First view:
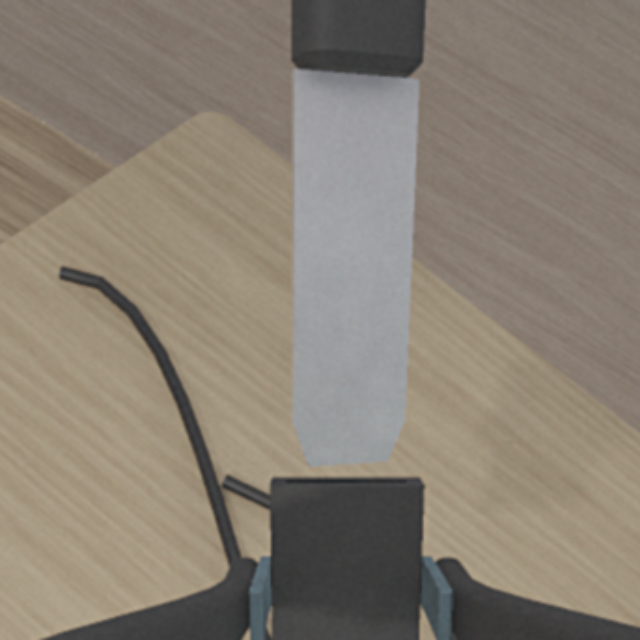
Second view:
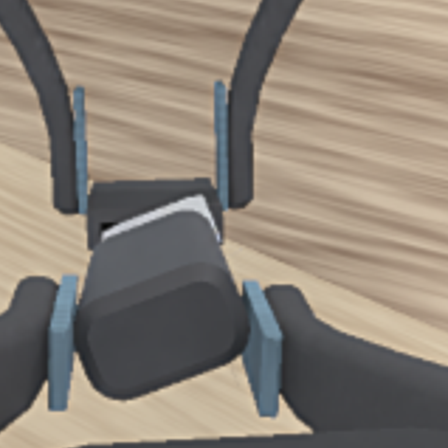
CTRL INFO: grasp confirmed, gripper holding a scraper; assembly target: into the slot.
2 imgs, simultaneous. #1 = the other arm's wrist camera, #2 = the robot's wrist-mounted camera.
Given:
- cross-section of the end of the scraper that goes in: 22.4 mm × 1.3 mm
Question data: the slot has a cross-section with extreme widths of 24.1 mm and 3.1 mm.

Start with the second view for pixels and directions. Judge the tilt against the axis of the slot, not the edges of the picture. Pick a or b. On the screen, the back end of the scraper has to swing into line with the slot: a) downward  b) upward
a
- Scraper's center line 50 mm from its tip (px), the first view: (354, 181)
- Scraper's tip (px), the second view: (153, 212)
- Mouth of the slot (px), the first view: (346, 481)
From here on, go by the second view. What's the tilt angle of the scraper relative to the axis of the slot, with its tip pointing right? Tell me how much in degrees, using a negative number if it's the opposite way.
+1
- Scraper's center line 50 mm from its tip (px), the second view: (155, 246)
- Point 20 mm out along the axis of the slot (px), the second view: (156, 244)
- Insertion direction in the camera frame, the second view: [-0.01, -0.20, 0.98]
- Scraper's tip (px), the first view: (348, 463)
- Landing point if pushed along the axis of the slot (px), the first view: (348, 485)
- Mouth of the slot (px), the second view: (155, 227)
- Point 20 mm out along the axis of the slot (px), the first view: (347, 378)
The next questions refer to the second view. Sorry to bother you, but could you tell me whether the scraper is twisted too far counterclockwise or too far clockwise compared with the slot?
Counterclockwise
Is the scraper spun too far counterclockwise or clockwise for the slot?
Counterclockwise
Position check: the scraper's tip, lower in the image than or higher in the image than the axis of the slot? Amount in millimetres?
Higher, 4.1 mm
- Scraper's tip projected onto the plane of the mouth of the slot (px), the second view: (153, 209)
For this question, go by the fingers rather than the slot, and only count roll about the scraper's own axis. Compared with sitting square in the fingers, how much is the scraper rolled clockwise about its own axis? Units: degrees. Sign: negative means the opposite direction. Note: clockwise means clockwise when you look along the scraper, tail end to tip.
-23
